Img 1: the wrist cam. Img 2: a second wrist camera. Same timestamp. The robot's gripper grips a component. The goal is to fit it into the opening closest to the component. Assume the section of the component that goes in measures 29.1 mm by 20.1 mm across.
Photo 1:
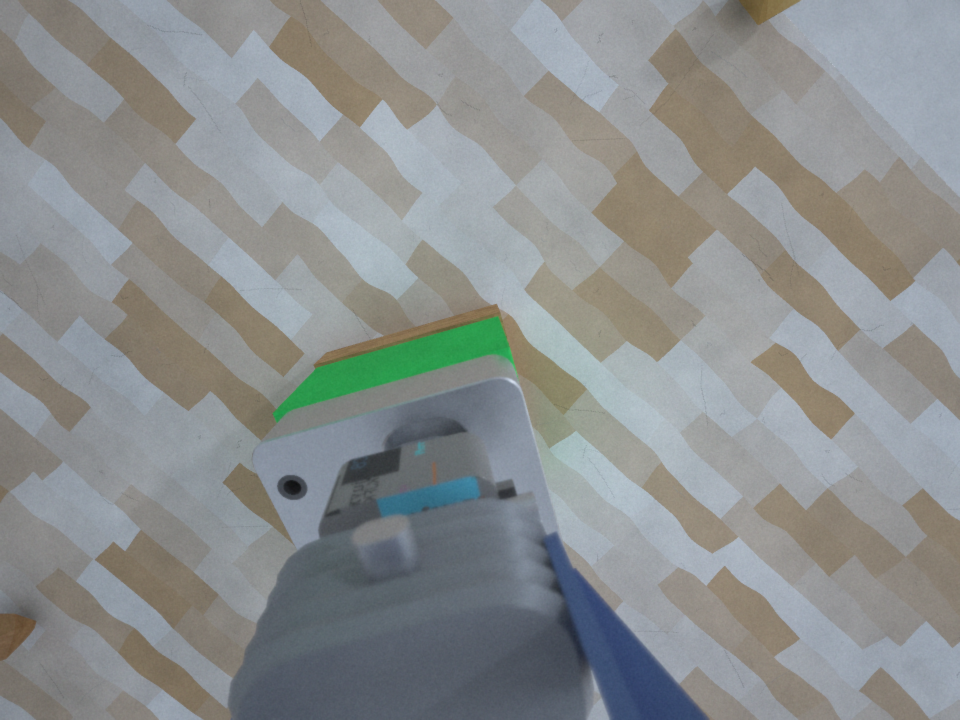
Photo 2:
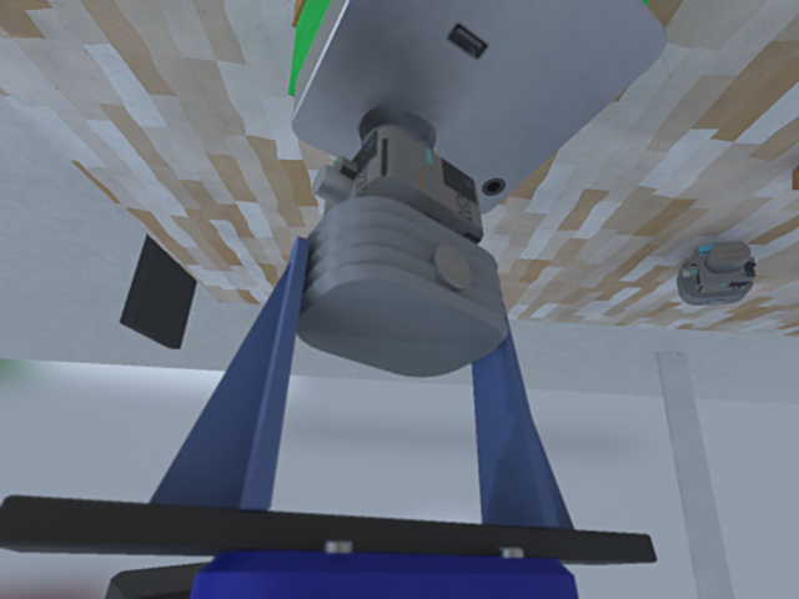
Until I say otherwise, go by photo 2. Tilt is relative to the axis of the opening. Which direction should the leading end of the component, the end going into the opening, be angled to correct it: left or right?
left

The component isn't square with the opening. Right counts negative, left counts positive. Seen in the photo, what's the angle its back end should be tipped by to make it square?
-4°

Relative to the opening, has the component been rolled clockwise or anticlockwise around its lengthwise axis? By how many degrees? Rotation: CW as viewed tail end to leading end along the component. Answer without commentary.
Clockwise, 4 deg

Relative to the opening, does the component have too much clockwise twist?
Yes.

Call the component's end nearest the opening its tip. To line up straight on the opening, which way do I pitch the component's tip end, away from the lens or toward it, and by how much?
Toward the lens, 3°

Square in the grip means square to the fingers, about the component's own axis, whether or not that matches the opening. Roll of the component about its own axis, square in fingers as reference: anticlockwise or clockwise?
Clockwise
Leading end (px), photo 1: (425, 465)
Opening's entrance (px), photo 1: (427, 450)
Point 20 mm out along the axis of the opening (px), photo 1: (422, 485)
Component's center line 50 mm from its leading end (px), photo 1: (423, 587)
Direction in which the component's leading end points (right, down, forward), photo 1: [-0.12, -0.29, 0.95]
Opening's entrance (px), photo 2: (398, 138)
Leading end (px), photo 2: (400, 154)
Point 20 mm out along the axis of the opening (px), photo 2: (401, 175)
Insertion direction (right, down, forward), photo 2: [-0.07, -0.85, 0.53]
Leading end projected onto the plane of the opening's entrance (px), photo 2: (398, 138)
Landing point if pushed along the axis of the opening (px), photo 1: (427, 451)
